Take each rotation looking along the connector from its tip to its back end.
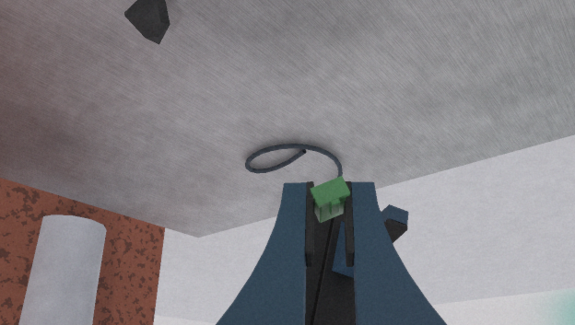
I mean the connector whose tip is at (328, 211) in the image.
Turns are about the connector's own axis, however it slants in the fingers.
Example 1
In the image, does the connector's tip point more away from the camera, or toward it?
away

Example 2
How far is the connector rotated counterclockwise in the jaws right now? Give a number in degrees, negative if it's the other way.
-23.6
